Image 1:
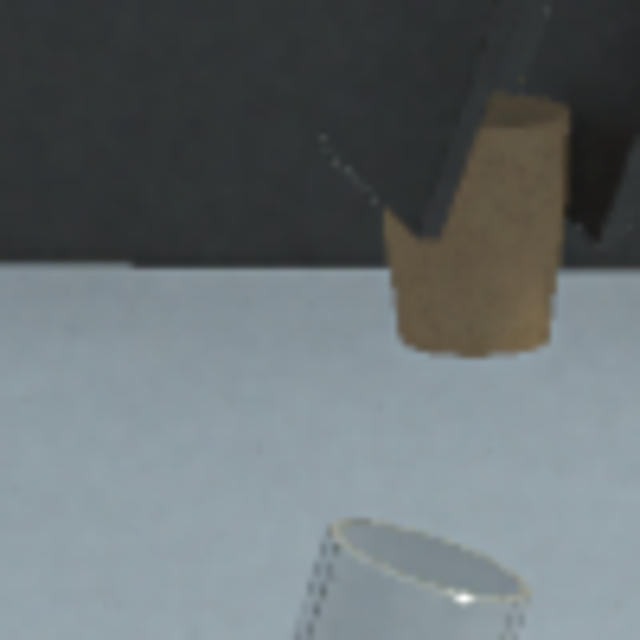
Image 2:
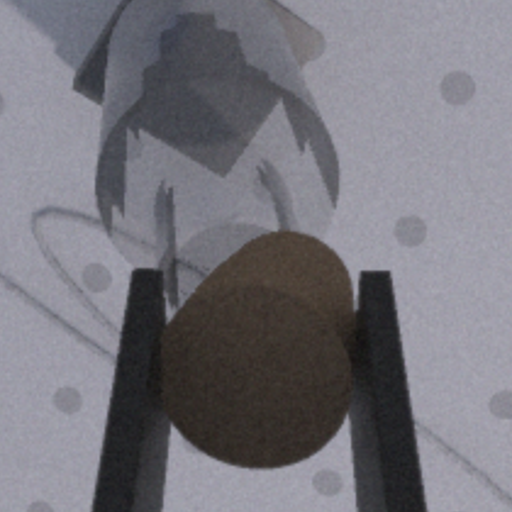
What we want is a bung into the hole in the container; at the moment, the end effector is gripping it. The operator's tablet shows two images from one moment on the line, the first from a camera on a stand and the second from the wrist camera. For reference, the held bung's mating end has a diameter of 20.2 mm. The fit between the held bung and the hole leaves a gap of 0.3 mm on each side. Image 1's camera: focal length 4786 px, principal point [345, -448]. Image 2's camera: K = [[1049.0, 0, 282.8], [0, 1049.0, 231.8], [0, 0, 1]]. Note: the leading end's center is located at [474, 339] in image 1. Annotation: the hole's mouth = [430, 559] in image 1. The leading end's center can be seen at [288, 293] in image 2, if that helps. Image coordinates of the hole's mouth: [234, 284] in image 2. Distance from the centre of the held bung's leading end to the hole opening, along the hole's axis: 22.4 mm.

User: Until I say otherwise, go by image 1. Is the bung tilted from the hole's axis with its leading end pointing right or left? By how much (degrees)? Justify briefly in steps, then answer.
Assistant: Leading end at [474, 339]
20 mm back along its center line: [473, 162]
If it were straight, that would be at [527, 170]
The difference has a component of 53.8 px left
At about 8.96 px/mm, that's 53.8 / 8.96 = 6.0 mm
Its tail end leans asin(6.0 / 20) = 17° that way, so its leading end points right
Final answer: Right, 17 degrees

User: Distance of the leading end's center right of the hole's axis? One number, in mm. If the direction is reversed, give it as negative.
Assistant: -2.8

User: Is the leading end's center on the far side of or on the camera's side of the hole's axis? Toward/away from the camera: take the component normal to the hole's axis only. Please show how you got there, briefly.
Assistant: Image 1: leading end at [474, 339], hole at [430, 559]
Image 2: leading end at [288, 293], hole at [234, 284]
Let g be the gap along the axis, d the offset away from image 1's camera, and s the offset to the right in image 1
s ≈ -2.8 mm
In image 1 it looks 24.5 mm out along the axis: 0.97 g + 0.23 d = 24.5
In image 2 it looks 6.6 mm across the axis (right is positive): 0.72 d + 0.69 s = 6.6
Solving: g = 22.4 mm, d = 11.8 mm
Final answer: Far side

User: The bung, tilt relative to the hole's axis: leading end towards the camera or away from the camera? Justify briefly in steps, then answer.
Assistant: If it were straight, the bung would be seen about 79° from end-on
It's seen about 76° from end-on
Its tail end leans 79 - 76 = 3° towards the camera, so its leading end points away from the camera
Final answer: Away
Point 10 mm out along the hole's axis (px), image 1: [457, 473]
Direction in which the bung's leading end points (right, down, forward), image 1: [0.01, 1.00, 0.07]
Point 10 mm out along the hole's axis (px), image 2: [240, 318]
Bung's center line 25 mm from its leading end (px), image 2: [253, 376]
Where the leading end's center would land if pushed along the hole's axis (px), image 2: [269, 218]
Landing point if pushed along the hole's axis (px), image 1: [414, 527]

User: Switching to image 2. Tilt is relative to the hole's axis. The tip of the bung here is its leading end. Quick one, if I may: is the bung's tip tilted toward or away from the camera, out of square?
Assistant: Away

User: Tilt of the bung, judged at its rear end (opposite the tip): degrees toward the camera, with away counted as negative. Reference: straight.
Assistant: 11°
